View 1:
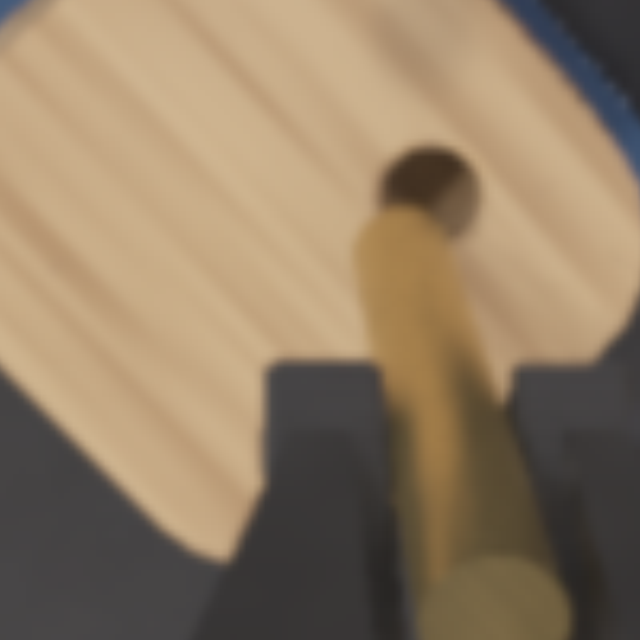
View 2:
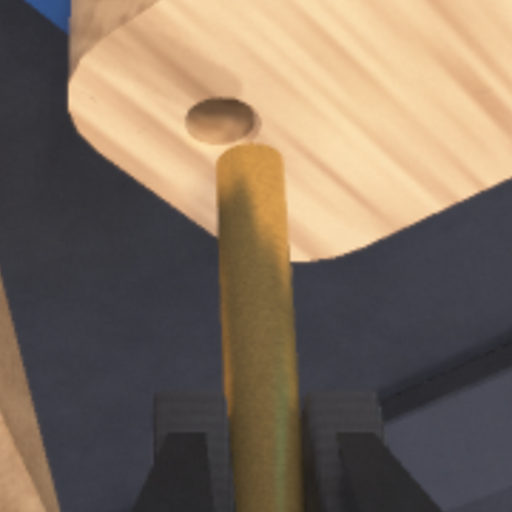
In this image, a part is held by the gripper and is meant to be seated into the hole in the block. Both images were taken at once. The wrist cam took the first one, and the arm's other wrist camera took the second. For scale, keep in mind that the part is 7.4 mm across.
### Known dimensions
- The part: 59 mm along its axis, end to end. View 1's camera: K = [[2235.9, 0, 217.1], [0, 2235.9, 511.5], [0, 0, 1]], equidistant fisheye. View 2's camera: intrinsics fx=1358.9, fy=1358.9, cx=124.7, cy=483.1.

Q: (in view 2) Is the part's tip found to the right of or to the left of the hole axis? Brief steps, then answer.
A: Tip at (249,165), hole at (219,126)
Gap along the axis ≈ 7.5 mm
Pushed straight in, it lands at (246,111)
Its miss has a component of 27.7 px right
Scale that way ≈ 9.05 px/mm
Offset = 27.7 / 9.05 = 3.1 mm
Answer: right

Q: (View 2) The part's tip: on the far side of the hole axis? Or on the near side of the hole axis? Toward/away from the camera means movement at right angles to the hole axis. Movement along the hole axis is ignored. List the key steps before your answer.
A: View 2: tip at (249,165), hole at (219,126)
View 1: tip at (402,255), hole at (432,196)
Let g be the gap along the axis, d the offset away from view 2's camera, and s the offset to the right in view 2
s ≈ 3.1 mm
In view 2 it looks 4.3 mm out along the axis: 0.76 g + 0.66 d - 0.01 s = 4.3
In view 1 it looks 3.4 mm out along the axis: 0.29 g - 0.93 d - 0.22 s = 3.4
Solving: g = 7.5 mm, d = -2.1 mm
Answer: near side
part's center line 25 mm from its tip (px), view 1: (433,377)
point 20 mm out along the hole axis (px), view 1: (459,278)
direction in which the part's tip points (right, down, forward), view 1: [0.00, -0.41, 0.91]
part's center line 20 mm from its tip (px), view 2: (257,322)
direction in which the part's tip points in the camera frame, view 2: [0.00, -0.90, 0.44]
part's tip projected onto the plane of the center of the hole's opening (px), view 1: (394,226)
